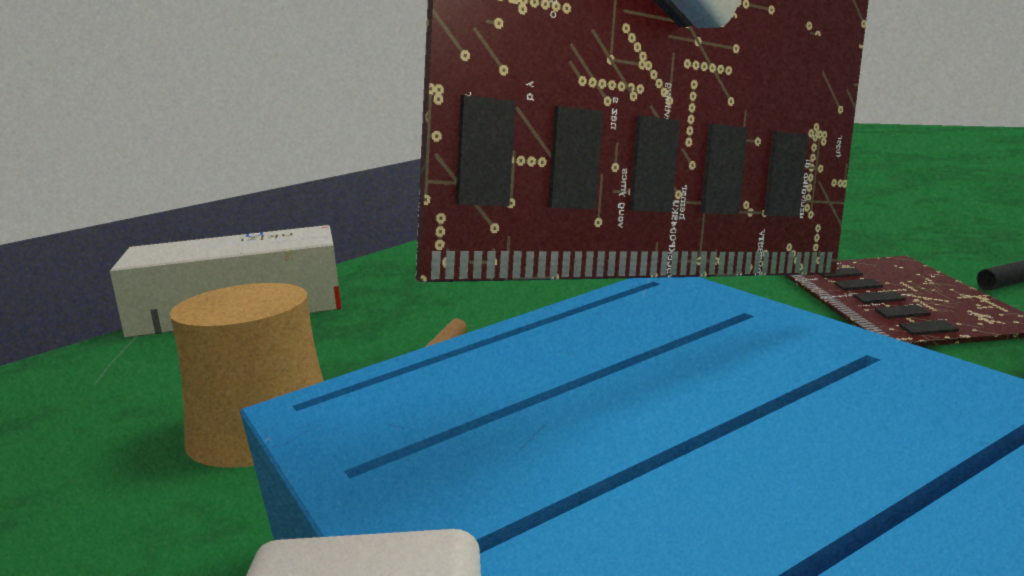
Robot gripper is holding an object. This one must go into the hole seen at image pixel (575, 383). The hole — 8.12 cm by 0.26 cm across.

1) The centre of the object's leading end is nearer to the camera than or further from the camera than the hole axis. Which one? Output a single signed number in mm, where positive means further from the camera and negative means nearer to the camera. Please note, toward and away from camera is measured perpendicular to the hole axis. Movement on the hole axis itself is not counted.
-3.9
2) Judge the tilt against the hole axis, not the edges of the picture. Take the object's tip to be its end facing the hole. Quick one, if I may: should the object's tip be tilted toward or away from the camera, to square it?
Away
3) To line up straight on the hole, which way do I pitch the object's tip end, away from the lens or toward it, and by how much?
Away from the lens, 12.6°
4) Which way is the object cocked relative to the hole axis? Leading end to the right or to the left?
Left
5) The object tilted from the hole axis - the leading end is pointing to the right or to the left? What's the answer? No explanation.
Left
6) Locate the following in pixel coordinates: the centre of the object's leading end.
(659, 277)
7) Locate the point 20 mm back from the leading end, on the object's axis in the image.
(671, 144)
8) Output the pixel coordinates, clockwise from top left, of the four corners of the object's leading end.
(428, 280), (821, 273), (828, 274), (433, 282)
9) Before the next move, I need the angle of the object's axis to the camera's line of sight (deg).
83.3
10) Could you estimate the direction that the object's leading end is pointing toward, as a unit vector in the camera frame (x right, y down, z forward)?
[-0.06, 0.99, 0.14]
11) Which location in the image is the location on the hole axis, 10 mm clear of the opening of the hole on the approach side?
(570, 329)
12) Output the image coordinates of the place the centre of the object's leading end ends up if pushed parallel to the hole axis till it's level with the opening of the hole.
(666, 388)
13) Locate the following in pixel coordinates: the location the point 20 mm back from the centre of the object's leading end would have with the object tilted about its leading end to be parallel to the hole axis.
(652, 146)
